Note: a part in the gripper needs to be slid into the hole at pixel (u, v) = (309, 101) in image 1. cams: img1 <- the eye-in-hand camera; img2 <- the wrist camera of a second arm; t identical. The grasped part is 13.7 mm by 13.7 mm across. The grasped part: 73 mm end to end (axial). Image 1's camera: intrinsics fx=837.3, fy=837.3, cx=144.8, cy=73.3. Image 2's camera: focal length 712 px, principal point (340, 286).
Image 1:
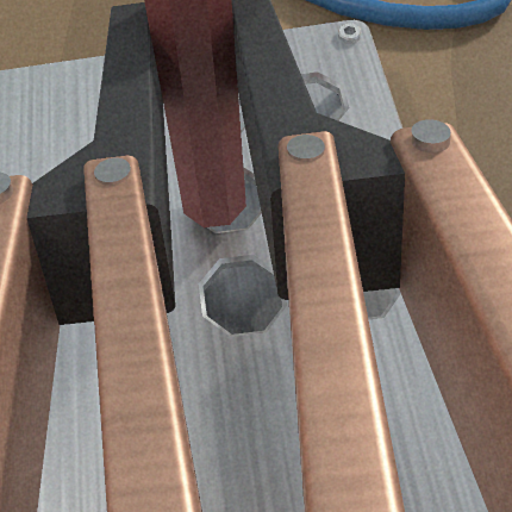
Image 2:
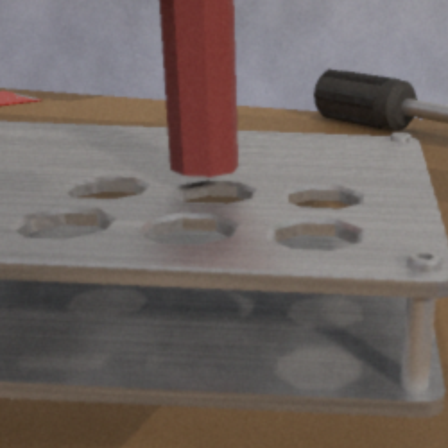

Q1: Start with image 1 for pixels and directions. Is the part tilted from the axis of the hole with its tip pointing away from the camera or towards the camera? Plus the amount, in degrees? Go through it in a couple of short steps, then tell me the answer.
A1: Tip at (213, 198)
50 mm back along its center line: (194, 50)
If it were straight, that would be at (193, 50)
The difference has a component of 0.5 px away from the camera
At about 4.32 px/mm, that's 0.5 / 4.32 = 0.1 mm
Its top leans asin(0.1 / 50) = 0° that way
Answer: 0°
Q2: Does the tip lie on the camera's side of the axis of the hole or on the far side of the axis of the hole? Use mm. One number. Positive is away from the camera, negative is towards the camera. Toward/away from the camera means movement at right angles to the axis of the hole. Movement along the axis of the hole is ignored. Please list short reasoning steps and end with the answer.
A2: Image 1: tip at (213, 198), hole at (309, 101)
Image 2: tip at (204, 168), hole at (315, 233)
Let g be the gap along the axis, d the offset away from image 1's camera, and s the offset to the right in image 1
s ≈ -23.0 mm
In image 1 it looks -22.2 mm out along the axis: 0.61 g + 0.79 d + 0.07 s = -22.2
In image 2 it looks 13.6 mm out along the axis: 0.94 g - 0.06 d - 0.33 s = 13.6
Solving: g = 4.5 mm, d = -29.5 mm
Answer: -29.5
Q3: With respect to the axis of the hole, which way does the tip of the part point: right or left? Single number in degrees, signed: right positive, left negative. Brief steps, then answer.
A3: Tip at (213, 198)
50 mm back along its center line: (194, 50)
If it were straight, that would be at (193, 50)
The difference has a component of 1.0 px right
At about 5.71 px/mm, that's 1.0 / 5.71 = 0.2 mm
Its top leans asin(0.2 / 50) = 0° that way
Answer: 0
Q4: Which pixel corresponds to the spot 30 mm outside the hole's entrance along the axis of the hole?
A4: (312, 16)
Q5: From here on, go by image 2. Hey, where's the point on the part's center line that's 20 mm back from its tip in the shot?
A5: (200, 73)
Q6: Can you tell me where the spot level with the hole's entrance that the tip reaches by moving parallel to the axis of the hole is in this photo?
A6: (205, 187)
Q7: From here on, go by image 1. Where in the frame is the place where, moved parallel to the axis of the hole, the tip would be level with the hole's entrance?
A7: (214, 209)
